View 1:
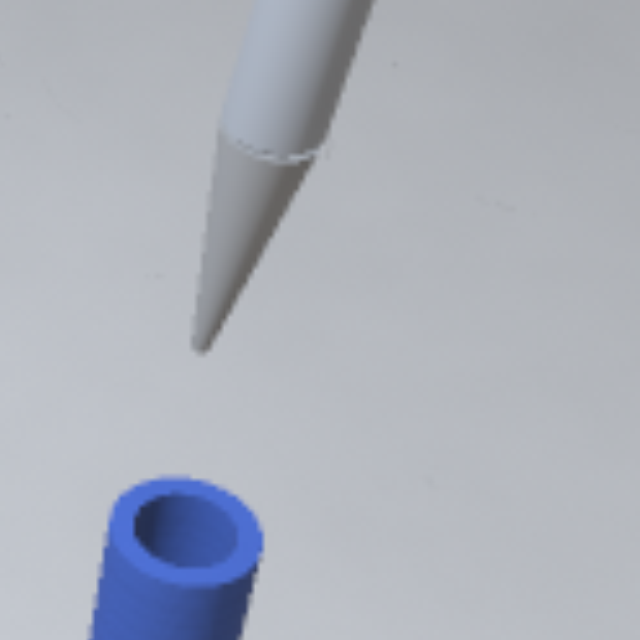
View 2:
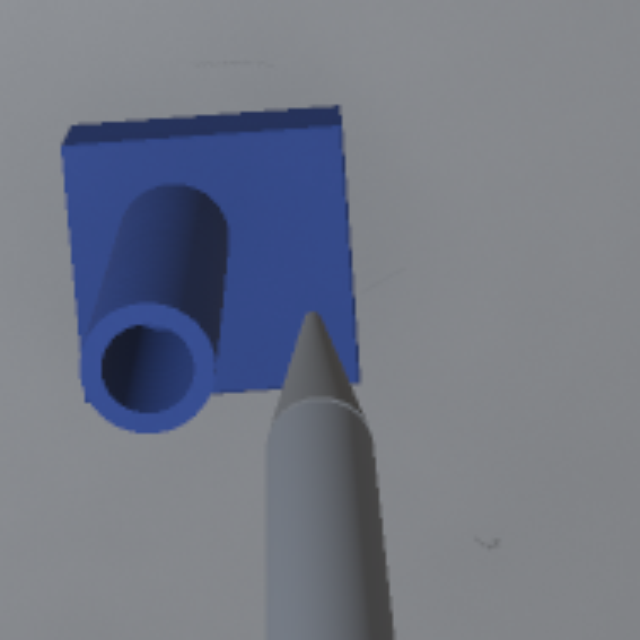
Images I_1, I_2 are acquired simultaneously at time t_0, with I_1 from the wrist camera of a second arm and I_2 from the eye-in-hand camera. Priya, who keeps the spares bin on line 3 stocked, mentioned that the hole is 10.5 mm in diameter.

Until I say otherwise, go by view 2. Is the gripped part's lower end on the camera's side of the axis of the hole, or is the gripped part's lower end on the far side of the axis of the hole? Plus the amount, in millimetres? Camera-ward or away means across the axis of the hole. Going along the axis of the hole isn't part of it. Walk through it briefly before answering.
View 2: leading end at (313,320), hole at (147,368)
View 1: leading end at (200,346), hole at (185,530)
Let g be the gap along the axis, d the offset away from view 2's camera, and s the offset to the right in view 2
s ≈ 17.7 mm
In view 2 it looks -8.4 mm out along the axis: 0.33 g + 0.94 d - 0.11 s = -8.4
In view 1 it looks 19.6 mm out along the axis: 0.7 g - 0.27 d + 0.66 s = 19.6
Solving: g = 7.6 mm, d = -9.5 mm
Answer: Camera's side, 9.5 mm
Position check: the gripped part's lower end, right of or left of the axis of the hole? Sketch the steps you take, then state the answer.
Leading end at (313,320), hole at (147,368)
Gap along the axis ≈ 7.6 mm
Pushed straight in, it lands at (312,299)
Its miss has a component of 158.0 px right
Scale that way ≈ 8.92 px/mm
Offset = 158.0 / 8.92 = 17.7 mm
Answer: Right
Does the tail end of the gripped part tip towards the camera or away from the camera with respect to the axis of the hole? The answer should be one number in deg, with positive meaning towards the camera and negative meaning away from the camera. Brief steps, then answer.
Leading end at (313,320)
50 mm back along its center line: (325,552)
If it were straight, that would be at (320,502)
The difference has a component of 50.3 px away from the camera
At about 11.2 px/mm, that's 50.3 / 11.2 = 4.5 mm
Its tail end leans asin(4.5 / 50) = 5° that way, so its leading end points towards the camera
Answer: -5
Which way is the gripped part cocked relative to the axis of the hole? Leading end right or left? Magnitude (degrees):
Left, 1 degree
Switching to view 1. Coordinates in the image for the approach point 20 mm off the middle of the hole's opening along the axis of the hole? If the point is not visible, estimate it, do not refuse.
(214,389)
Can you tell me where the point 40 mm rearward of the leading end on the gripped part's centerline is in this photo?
(298,47)
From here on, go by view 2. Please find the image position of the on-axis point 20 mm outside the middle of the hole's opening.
(134,432)
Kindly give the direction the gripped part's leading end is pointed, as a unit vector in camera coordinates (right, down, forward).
[-0.01, -0.26, 0.97]
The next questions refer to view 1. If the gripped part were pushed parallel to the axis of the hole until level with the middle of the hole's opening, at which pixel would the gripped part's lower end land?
(190,398)
